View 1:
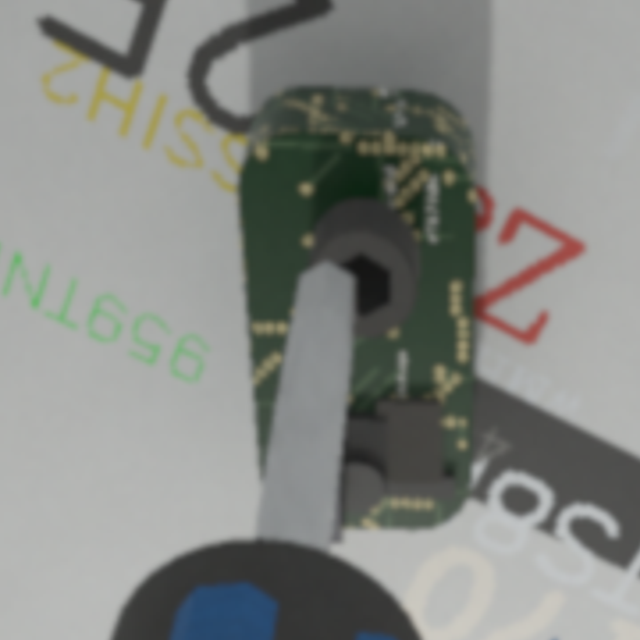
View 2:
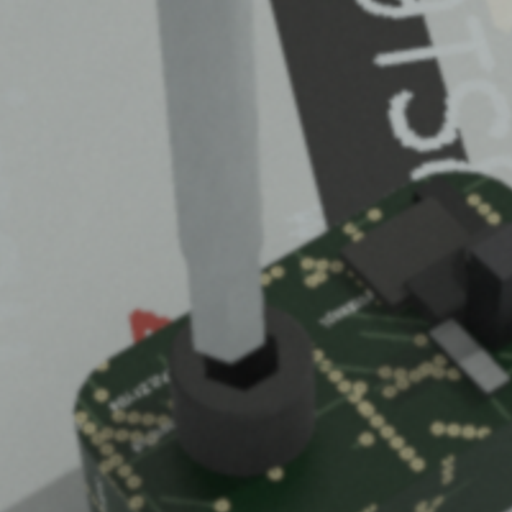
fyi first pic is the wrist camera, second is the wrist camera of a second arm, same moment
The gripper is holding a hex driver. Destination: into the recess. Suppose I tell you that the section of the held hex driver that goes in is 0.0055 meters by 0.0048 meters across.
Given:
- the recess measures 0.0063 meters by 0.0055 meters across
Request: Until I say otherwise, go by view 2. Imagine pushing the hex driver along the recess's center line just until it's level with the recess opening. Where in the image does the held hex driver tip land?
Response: (232, 399)

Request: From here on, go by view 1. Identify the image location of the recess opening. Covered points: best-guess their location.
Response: (362, 285)

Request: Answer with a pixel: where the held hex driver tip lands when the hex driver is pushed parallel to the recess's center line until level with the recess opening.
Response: (332, 256)

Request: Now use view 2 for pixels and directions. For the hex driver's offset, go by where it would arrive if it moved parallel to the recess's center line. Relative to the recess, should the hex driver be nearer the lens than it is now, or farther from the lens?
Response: Farther

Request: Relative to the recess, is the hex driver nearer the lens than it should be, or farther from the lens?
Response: Nearer

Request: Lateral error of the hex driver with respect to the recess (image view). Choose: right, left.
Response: Left

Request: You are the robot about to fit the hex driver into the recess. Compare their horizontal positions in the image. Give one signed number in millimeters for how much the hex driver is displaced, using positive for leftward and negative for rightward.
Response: +0.8 mm

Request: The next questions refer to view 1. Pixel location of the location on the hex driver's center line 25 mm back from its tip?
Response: (310, 416)

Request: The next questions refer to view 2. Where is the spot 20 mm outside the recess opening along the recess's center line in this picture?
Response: (229, 175)

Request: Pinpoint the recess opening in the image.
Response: (240, 357)

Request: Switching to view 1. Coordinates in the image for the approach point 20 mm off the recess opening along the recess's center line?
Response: (352, 377)

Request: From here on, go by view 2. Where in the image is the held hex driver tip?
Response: (227, 333)

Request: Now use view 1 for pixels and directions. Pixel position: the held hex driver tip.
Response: (328, 290)

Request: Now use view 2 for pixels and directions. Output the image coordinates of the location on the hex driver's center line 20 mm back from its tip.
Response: (214, 137)

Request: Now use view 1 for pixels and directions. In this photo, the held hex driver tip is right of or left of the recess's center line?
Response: left
